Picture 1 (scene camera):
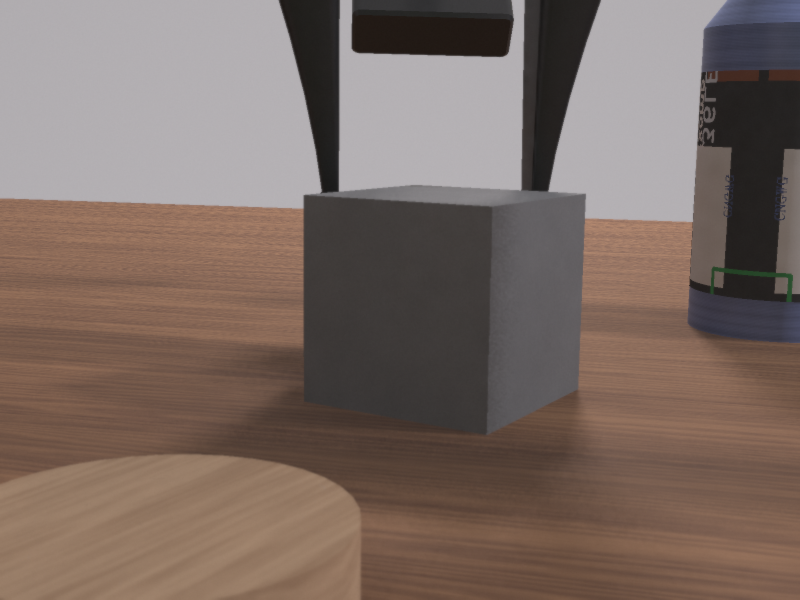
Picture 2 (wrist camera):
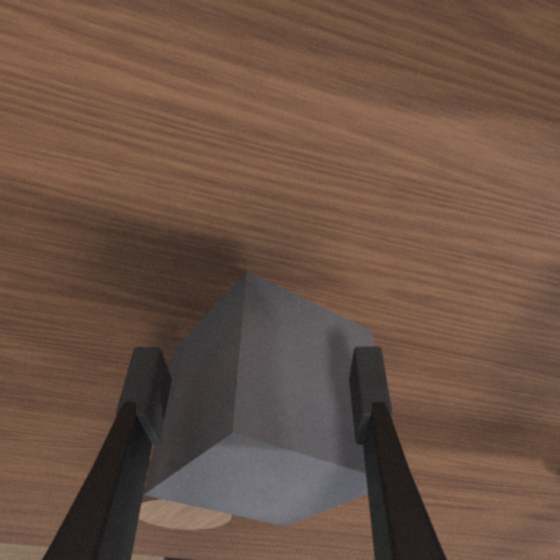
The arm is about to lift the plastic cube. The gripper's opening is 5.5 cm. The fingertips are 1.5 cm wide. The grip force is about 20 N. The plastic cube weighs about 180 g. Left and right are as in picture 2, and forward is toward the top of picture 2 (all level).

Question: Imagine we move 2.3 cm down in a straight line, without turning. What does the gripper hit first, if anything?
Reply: Nothing
